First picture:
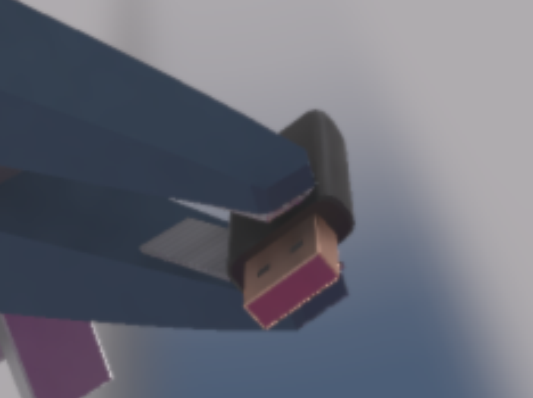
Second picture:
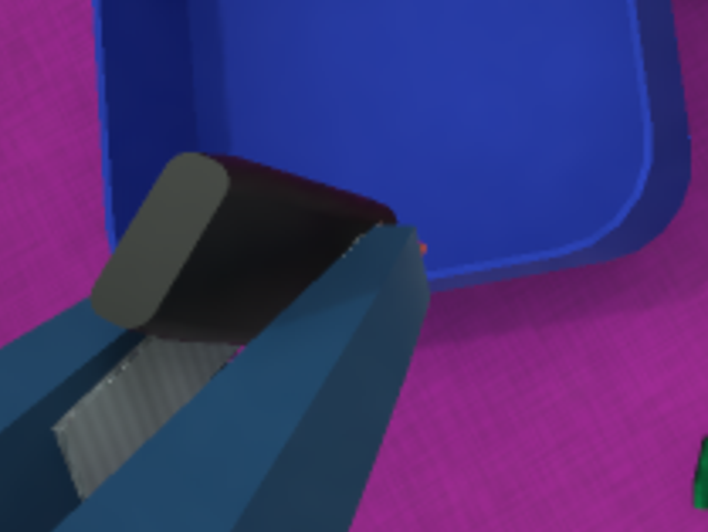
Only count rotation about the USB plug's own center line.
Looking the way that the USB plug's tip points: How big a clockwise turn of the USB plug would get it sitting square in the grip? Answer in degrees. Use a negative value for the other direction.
-23
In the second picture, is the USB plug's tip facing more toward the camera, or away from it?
Away
